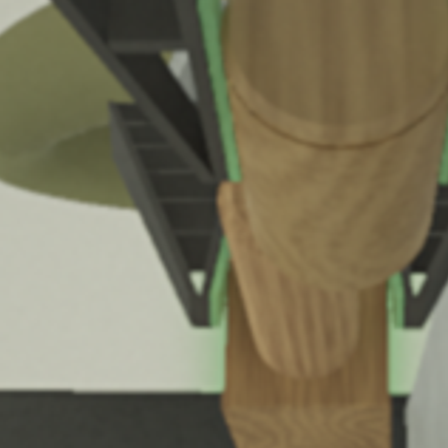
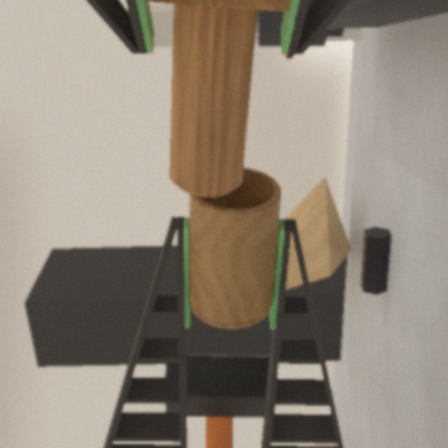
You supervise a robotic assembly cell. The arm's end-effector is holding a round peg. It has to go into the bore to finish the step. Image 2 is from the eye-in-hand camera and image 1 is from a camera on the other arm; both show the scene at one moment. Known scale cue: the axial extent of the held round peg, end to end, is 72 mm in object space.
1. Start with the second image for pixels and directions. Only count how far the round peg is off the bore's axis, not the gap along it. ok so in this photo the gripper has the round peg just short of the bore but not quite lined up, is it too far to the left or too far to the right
too far to the left
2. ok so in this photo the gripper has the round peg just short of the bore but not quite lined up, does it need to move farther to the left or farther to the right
farther to the right
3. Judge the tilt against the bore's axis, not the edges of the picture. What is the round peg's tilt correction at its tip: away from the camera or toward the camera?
The tip needs 3° away from the camera.
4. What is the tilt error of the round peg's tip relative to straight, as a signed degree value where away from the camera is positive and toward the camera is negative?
-3°
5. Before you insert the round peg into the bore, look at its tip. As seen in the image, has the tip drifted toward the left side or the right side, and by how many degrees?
The left side, 2 degrees
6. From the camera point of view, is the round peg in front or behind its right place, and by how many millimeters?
In front, 4.2 mm
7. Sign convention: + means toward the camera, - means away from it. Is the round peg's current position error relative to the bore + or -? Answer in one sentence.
The error is +.
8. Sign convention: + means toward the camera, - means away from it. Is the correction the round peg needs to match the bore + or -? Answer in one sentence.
The correction is -.
